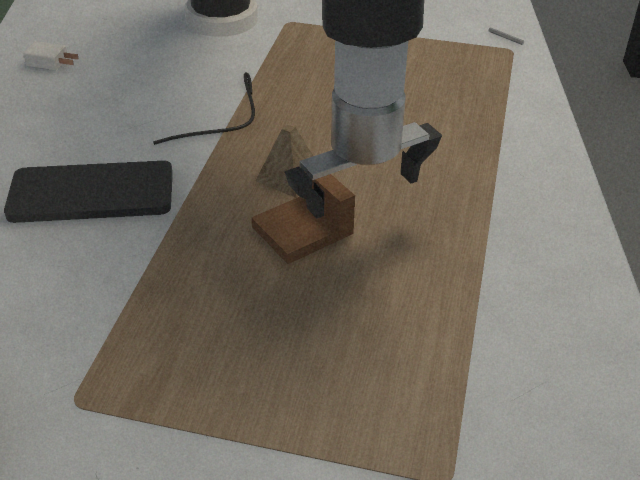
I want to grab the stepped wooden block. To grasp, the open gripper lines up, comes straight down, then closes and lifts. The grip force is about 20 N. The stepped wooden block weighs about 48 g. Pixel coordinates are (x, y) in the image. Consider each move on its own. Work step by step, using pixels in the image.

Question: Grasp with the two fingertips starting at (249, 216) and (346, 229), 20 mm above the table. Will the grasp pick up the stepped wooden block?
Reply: Way in: clear.
The fingers overlap it by 24 mm from their tips.
They only catch its edge, so the first finger pushes it aside.
Answer: No.

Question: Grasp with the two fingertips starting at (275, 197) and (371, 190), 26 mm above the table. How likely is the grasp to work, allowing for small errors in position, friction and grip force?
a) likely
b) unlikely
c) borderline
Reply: Way in: clear.
The fingers overlap it by 19 mm from their tips.
Width at the pads: 25 mm
Once gripped, the pads press on it head-on.
Weight: about 48 g
Center of mass: (312, 214), 18 mm horizontally from the middle of where it's gripped
The pads can hold that.
Answer: a

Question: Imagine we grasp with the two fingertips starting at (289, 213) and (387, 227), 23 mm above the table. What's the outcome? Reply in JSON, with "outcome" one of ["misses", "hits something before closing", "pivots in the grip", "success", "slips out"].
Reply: Way in: clear.
The fingers overlap it by 21 mm from their tips.
They meet a corner or a slope.
That's too steep for friction to hold.
Answer: {"outcome": "slips out"}

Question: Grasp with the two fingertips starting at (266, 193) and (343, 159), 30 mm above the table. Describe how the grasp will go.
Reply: Way in: clear.
The fingers overlap it by 14 mm from their tips.
Width at the pads: 15 mm
Once gripped, the pads press on it head-on.
Weight: about 48 g
Center of mass: (312, 214), 33 mm horizontally from the middle of where it's gripped
The pads can hold that.
Answer: It's held firmly, and lifts cleanly.

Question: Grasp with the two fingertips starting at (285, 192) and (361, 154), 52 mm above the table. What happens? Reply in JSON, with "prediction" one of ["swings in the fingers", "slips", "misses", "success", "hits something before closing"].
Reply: Way in: clear.
Between the pads: nothing. They close 8 mm short of it.
Answer: {"prediction": "misses"}

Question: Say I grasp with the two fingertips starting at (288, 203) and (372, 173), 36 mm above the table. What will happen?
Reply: Way in: clear.
The fingers overlap it by 8 mm from their tips.
Width at the pads: 16 mm
Once gripped, the pads press on it head-on.
Weight: about 48 g
Center of mass: (312, 214), 16 mm horizontally from the middle of where it's gripped
The pads can hold that.
Answer: It's held firmly, and lifts cleanly.

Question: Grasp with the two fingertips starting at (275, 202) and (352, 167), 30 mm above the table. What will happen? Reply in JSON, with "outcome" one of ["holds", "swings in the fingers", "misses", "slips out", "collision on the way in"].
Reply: Way in: clear.
The fingers overlap it by 15 mm from their tips.
Width at the pads: 15 mm
Once gripped, the pads press on it head-on.
Weight: about 48 g
Center of mass: (312, 214), 25 mm horizontally from the middle of where it's gripped
The pads can hold that.
Answer: {"outcome": "holds"}

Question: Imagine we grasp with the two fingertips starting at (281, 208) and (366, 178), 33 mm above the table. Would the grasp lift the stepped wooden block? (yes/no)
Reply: Way in: clear.
The fingers overlap it by 12 mm from their tips.
Width at the pads: 16 mm
Once gripped, the pads press on it head-on.
Weight: about 48 g
Center of mass: (312, 214), 16 mm horizontally from the middle of where it's gripped
The pads can hold that.
Answer: yes
